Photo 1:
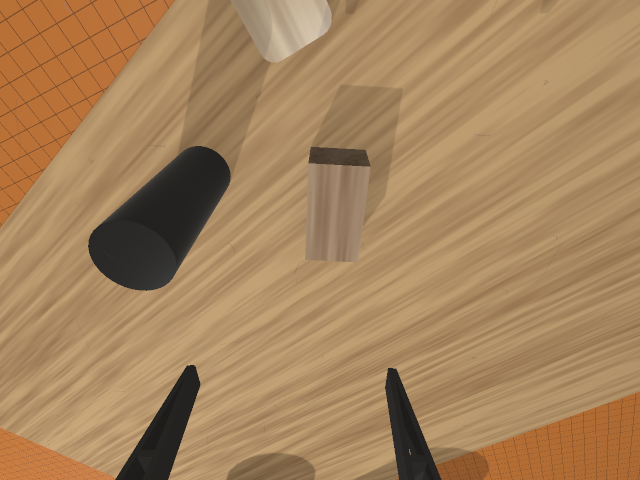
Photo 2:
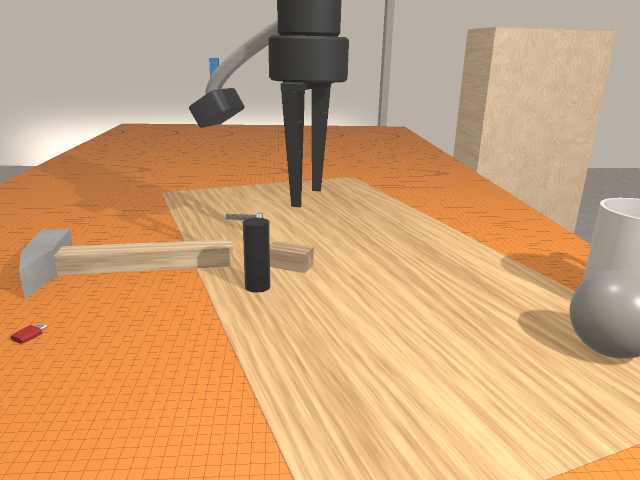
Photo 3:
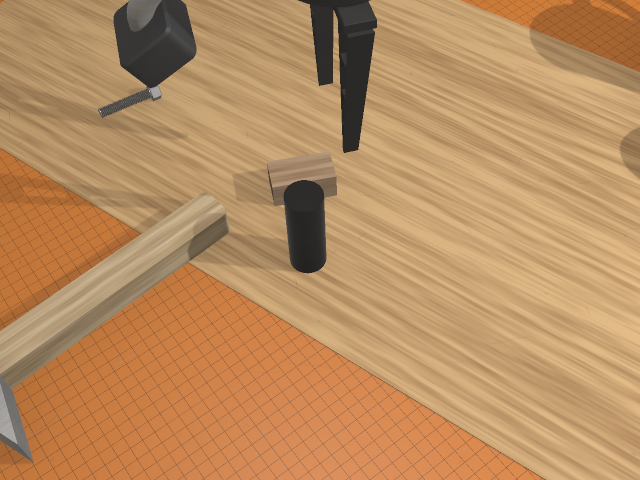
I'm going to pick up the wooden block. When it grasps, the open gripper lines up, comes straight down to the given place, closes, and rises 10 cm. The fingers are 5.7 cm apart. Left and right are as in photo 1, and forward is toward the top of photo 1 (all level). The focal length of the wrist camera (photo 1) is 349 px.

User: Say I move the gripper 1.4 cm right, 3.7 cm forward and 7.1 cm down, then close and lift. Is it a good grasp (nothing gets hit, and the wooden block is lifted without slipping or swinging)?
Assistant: Yes

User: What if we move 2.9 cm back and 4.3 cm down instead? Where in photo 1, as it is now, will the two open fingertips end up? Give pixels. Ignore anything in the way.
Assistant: (240, 335) and (366, 336)

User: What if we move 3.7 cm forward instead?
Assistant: (170, 279) and (401, 281)

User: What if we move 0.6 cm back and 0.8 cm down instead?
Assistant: (209, 365) and (381, 367)

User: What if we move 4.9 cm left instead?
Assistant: (39, 372) and (225, 375)

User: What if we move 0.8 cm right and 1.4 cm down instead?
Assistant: (234, 338) and (403, 341)

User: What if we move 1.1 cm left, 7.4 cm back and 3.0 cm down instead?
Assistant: (223, 420) and (340, 422)

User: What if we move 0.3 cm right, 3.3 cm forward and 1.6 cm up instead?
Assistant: (162, 339) and (427, 343)

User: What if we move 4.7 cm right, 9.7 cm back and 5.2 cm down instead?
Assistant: (339, 407) and (438, 408)
